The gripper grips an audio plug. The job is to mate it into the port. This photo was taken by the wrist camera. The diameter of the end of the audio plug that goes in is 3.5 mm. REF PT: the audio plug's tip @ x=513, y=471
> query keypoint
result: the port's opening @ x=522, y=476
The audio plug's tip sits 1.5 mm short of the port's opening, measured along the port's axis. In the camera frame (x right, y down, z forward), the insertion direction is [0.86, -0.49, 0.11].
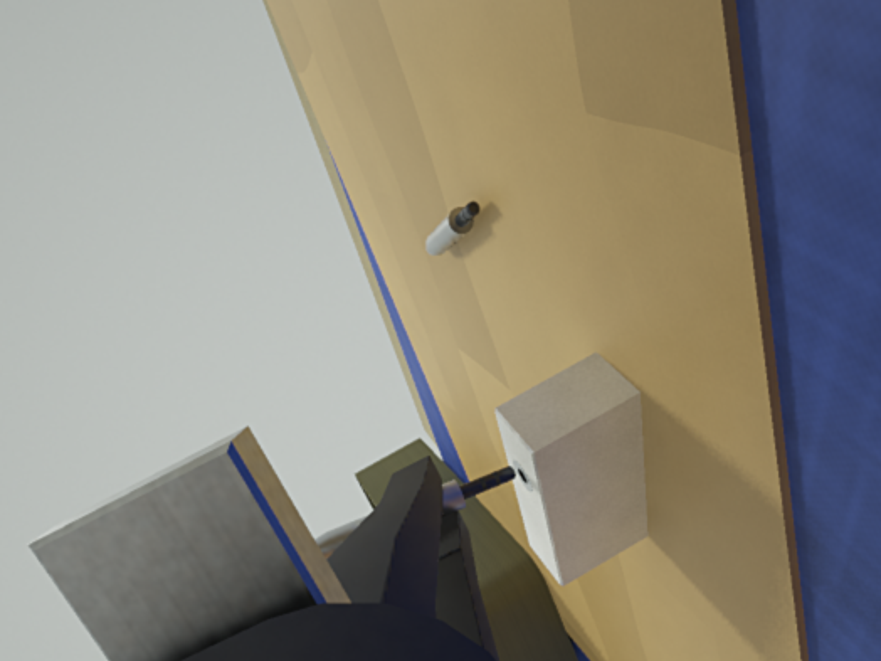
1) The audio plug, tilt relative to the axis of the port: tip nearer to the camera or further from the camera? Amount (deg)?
further, 2.6 deg

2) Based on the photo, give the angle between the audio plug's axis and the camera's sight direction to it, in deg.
75.2 deg

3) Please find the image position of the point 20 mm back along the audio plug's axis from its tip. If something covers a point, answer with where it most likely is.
x=435, y=503

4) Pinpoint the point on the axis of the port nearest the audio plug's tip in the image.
x=517, y=479

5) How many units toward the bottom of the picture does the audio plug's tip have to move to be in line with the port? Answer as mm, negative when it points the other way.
2

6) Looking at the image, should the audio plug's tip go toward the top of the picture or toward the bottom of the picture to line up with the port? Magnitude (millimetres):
down, 2 mm

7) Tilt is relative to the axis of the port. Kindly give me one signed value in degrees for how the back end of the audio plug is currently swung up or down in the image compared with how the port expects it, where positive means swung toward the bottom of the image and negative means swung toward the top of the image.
-7.1°

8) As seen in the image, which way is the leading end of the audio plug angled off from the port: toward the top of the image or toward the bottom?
bottom

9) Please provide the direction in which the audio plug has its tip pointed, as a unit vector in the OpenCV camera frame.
[0.91, -0.37, 0.15]

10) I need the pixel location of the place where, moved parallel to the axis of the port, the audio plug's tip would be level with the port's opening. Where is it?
x=519, y=468

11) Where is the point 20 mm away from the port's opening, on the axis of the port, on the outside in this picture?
x=449, y=517
